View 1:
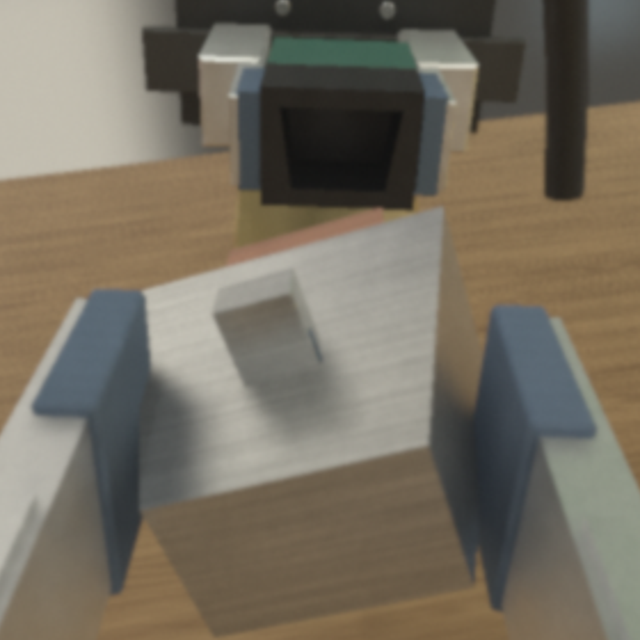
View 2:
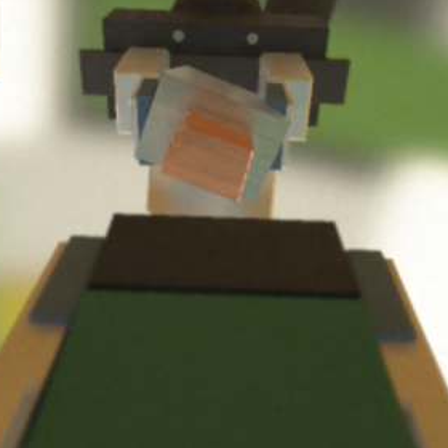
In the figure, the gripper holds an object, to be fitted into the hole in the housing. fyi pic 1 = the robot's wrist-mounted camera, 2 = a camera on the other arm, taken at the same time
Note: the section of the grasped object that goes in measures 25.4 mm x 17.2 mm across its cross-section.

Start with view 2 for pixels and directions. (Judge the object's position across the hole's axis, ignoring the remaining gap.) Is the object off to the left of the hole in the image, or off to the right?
It's off to the left.
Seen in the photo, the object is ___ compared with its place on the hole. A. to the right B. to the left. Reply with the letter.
B
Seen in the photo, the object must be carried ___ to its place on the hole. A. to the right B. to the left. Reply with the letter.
A
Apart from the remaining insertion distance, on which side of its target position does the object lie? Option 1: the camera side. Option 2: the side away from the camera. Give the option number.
2
